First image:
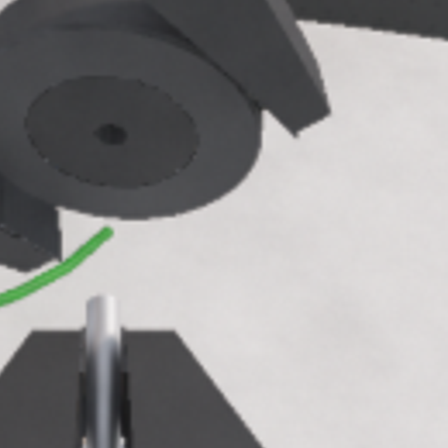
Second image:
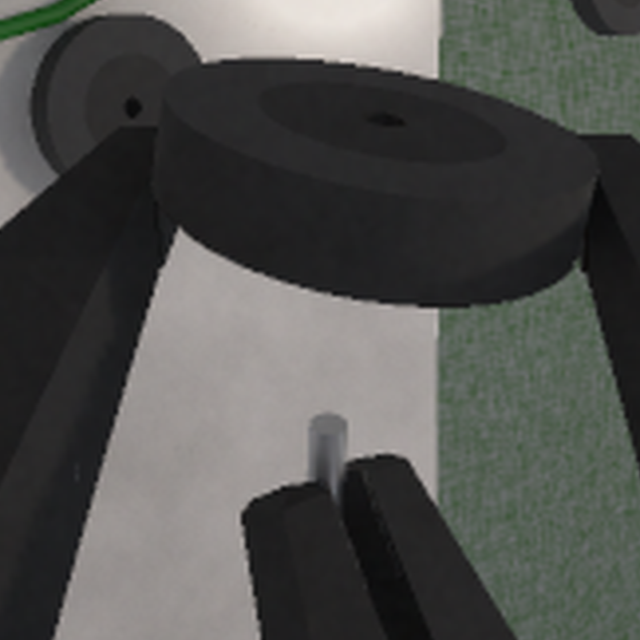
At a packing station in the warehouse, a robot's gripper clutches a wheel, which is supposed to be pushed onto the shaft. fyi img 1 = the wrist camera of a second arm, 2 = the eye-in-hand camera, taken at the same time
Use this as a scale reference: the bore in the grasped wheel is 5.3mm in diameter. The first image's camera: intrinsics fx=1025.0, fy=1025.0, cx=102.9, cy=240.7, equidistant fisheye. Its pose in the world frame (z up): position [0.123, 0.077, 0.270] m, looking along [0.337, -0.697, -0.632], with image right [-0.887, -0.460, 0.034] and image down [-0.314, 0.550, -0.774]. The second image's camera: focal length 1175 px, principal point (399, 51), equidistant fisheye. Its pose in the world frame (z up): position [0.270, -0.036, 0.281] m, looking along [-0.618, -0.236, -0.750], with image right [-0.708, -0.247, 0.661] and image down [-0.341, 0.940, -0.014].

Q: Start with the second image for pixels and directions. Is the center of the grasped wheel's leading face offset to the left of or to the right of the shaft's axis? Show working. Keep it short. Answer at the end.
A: Leading end at (365, 214), shaft at (328, 424)
Gap along the axis ≈ 30.3 mm
Pushed straight on, it lands at (350, 431)
Its miss has a component of 22.1 px to the right
Scale that way ≈ 7.97 px/mm
Offset = 22.1 / 7.97 = 2.8 mm
Answer: Right

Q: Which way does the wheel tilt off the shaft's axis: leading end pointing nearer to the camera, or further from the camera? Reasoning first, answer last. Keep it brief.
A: Leading end at (365, 214)
10 mm back along its center line: (380, 131)
If it were straight, that would be at (370, 132)
The difference has a component of 2.2 px further from the camera
At about 3.15 px/mm, that's 2.2 / 3.15 = 0.7 mm
Its rear end leans asin(0.7 / 10) = 4° that way, so its leading end points nearer to the camera
Answer: Nearer

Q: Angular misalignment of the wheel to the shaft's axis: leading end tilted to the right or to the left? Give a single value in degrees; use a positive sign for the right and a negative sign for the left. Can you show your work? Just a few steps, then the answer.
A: Leading end at (365, 214)
10 mm back along its center line: (380, 131)
If it were straight, that would be at (370, 132)
The difference has a component of 9.7 px to the right
At about 8.98 px/mm, that's 9.7 / 8.98 = 1.1 mm
Its rear end leans asin(1.1 / 10) = 6° that way, so its leading end points to the left
Answer: -6
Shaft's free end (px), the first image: (103, 303)
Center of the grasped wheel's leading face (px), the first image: (111, 135)
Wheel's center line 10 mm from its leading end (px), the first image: (118, 90)
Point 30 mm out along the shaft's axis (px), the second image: (341, 210)
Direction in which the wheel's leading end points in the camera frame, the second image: [-0.18, 0.96, 0.21]
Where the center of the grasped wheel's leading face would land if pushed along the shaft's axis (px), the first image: (112, 293)

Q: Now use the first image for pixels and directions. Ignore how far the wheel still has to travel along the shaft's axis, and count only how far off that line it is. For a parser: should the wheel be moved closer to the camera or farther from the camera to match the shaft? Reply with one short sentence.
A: It should be moved farther from the camera.
